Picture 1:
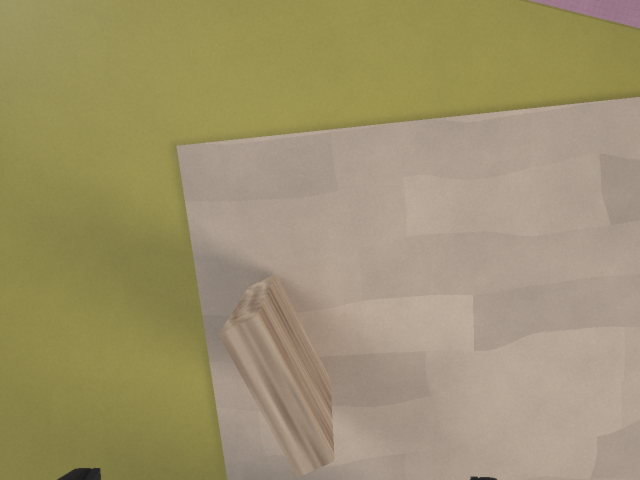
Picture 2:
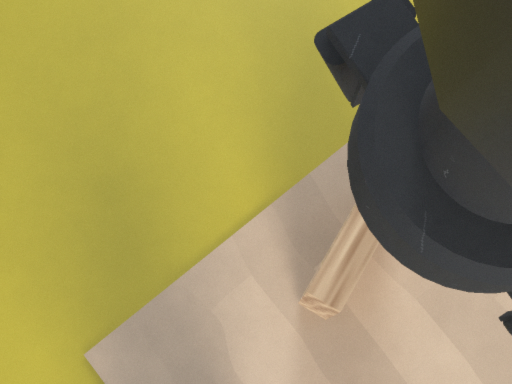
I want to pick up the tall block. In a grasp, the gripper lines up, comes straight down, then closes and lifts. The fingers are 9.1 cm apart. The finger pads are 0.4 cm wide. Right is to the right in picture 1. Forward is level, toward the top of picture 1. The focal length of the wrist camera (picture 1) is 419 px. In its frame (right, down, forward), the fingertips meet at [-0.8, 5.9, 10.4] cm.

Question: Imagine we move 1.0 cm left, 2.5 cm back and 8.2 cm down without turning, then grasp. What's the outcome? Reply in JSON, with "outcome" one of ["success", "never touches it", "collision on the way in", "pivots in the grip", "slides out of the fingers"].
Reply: {"outcome": "success"}

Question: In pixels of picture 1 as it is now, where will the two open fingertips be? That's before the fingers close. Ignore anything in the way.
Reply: [176, 395] and [378, 400]

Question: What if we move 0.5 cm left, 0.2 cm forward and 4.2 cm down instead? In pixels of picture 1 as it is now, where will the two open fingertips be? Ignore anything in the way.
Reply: [149, 383] and [411, 389]

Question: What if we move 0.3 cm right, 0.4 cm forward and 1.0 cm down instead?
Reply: [132, 433] and [469, 440]
